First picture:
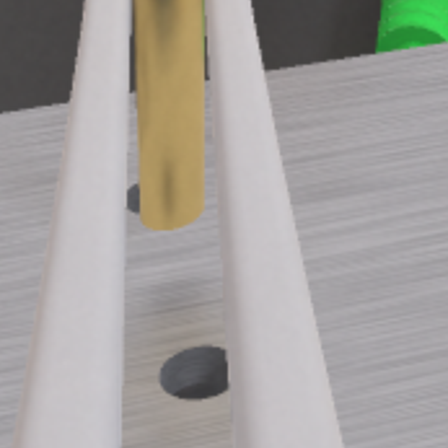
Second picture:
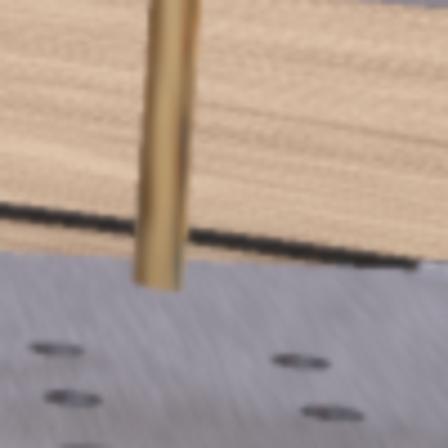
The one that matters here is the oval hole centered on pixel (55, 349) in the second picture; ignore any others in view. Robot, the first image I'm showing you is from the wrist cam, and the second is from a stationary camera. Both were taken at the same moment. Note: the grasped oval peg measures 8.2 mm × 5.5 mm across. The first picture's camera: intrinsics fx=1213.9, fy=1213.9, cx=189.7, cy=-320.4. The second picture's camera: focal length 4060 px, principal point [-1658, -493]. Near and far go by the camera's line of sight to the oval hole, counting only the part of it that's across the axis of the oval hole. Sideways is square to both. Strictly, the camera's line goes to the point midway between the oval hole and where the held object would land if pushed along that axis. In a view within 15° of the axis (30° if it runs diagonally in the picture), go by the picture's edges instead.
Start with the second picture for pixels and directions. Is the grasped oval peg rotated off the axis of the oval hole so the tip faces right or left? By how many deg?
Left, 4°
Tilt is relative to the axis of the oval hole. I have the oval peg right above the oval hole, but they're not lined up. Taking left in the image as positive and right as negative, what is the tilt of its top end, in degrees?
-4°
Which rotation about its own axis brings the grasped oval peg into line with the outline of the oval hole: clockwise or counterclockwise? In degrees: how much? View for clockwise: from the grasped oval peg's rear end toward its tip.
Clockwise, 12°
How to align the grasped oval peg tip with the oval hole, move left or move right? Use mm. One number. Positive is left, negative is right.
11.3
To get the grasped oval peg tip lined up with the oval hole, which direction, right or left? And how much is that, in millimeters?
Left, 11.3 mm
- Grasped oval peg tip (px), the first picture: [172, 210]
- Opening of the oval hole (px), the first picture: [158, 195]
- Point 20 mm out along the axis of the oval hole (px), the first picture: [152, 71]
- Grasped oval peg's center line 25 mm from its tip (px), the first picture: [169, 49]
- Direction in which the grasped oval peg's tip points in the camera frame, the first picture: [0.01, 0.91, 0.42]
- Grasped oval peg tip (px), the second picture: [157, 284]
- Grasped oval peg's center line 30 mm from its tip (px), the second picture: [173, 34]
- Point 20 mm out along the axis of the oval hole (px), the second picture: [53, 183]
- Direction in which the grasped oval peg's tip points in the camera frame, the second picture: [-0.06, 1.00, 0.01]
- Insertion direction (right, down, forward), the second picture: [0.01, 1.00, -0.01]
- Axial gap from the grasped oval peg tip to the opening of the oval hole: 8.4 mm
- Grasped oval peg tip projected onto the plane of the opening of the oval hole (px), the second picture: [158, 354]
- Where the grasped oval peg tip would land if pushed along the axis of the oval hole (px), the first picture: [174, 263]
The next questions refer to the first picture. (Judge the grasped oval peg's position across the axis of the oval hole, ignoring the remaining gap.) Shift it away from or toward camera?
Away
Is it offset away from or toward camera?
Toward
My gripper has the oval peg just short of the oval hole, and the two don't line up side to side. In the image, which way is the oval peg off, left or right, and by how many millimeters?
Right, 1.7 mm
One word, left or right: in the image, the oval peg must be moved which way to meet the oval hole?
left
